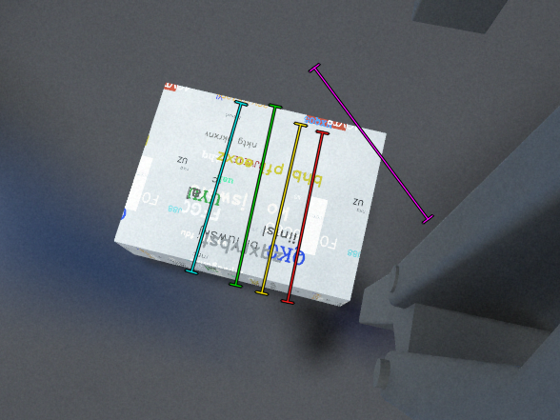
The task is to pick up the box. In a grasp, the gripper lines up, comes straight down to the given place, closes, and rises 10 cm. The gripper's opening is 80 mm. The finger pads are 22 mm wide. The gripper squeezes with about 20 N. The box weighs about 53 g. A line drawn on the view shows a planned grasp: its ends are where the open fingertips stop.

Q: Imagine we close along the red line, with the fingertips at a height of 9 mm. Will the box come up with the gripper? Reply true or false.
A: true
